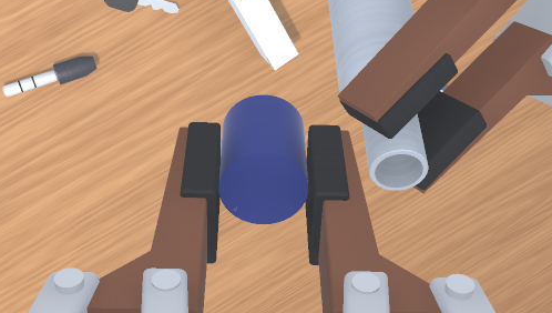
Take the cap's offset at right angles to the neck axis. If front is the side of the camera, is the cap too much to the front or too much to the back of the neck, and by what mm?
Too much to the front, 20.5 mm.
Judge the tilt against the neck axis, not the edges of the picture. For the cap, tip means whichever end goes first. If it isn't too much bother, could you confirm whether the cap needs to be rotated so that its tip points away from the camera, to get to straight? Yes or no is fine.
No
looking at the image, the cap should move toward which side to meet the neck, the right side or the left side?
the right side
